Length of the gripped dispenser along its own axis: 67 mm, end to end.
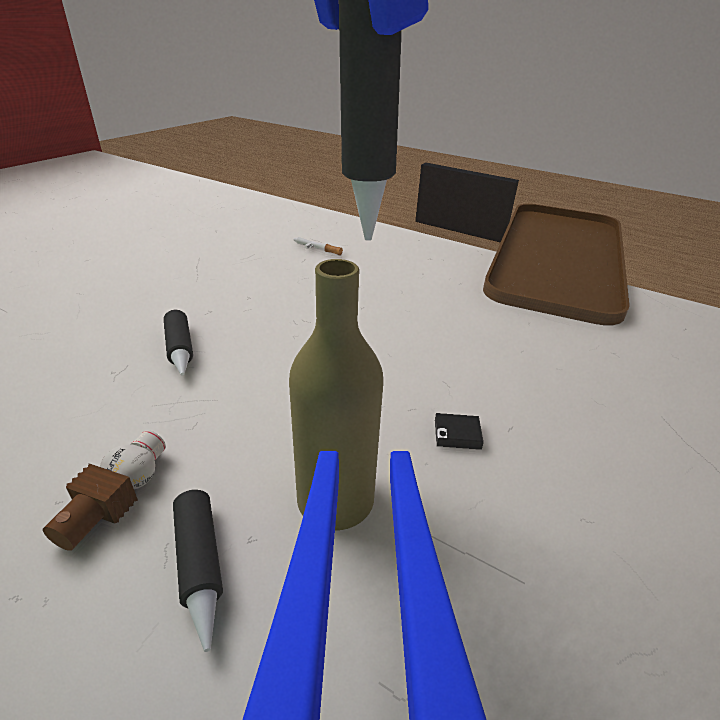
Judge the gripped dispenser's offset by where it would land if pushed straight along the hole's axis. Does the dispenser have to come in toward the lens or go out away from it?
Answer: out

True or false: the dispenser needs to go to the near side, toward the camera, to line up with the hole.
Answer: False

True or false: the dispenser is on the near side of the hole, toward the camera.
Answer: True

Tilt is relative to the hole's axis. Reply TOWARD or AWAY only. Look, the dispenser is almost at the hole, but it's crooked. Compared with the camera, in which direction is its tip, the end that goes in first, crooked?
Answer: TOWARD

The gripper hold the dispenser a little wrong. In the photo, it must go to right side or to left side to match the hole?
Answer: Left side

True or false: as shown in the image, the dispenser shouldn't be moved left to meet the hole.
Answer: False

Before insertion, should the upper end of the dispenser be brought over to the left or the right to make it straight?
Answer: right
